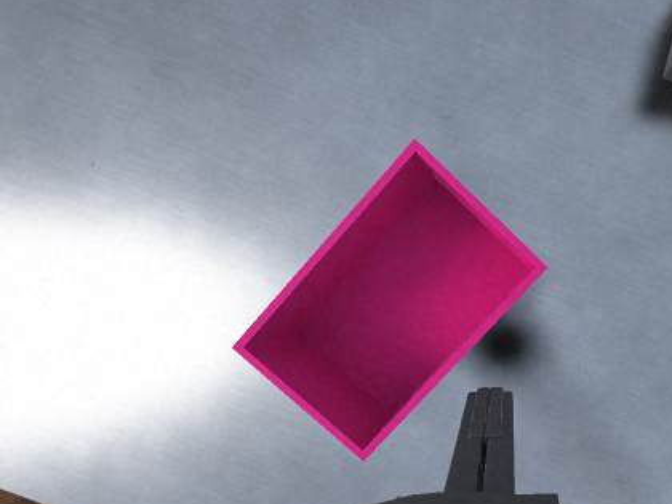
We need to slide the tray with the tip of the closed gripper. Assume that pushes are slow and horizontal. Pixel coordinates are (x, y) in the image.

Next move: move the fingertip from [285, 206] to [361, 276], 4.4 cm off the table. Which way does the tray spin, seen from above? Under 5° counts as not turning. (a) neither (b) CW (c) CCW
a
